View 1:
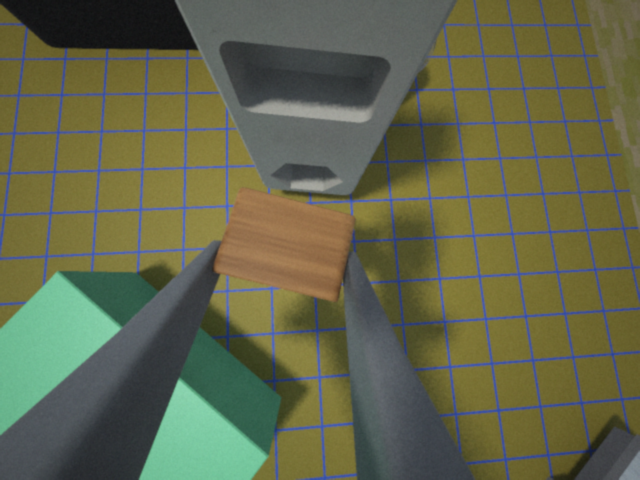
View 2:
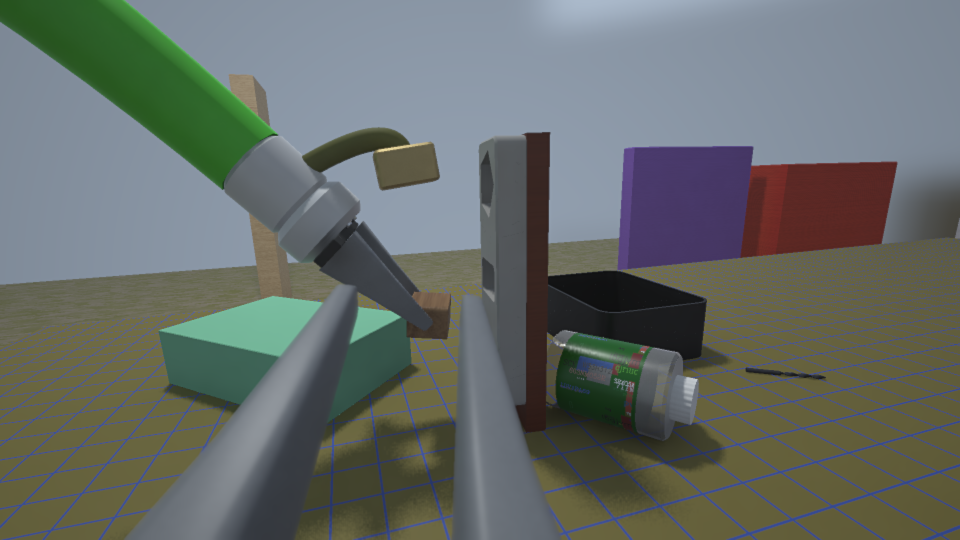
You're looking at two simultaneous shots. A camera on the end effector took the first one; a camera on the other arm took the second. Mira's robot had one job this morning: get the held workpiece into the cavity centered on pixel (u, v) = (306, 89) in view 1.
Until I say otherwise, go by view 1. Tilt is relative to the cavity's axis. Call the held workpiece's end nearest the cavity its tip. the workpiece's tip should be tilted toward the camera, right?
yes
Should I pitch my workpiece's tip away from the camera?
No.
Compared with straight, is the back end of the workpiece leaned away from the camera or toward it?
Toward the camera
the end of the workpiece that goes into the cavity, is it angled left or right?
right
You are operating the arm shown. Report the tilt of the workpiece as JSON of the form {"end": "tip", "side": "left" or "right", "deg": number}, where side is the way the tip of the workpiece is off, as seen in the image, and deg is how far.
{"end": "tip", "side": "right", "deg": 10}
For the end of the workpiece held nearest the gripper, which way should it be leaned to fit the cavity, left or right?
right
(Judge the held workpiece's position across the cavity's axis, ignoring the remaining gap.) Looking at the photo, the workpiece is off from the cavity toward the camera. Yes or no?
No
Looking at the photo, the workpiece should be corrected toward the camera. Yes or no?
Yes
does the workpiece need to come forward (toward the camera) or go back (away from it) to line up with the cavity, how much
forward, 25.2 mm
